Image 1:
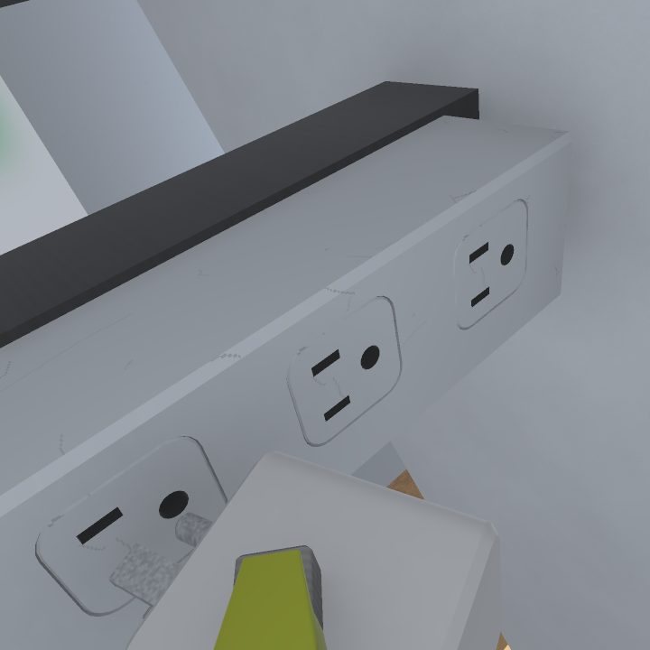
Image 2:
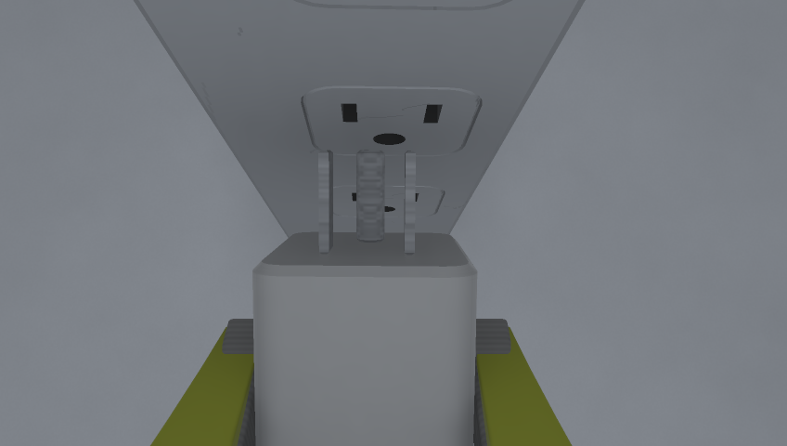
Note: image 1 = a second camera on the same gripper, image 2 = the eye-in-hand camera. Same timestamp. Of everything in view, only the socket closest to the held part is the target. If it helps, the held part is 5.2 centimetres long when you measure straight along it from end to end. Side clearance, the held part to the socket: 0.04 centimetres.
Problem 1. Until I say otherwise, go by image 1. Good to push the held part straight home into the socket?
No. Swing the held part's rear end 19.8° to the left, pivoting on its tip. Shift the held part 3.3 mm nearer to the camera. Then slide it straight in.
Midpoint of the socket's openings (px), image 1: [144, 527]
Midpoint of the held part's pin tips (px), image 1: [160, 554]
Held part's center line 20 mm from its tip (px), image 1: [256, 603]
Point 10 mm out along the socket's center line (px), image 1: [171, 565]
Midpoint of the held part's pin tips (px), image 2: [369, 150]
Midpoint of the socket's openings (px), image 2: [390, 126]
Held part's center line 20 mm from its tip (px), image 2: [369, 274]
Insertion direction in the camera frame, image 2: [0.00, -0.97, 0.23]
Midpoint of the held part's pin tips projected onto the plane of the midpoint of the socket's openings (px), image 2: [369, 125]
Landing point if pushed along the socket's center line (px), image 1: [149, 539]
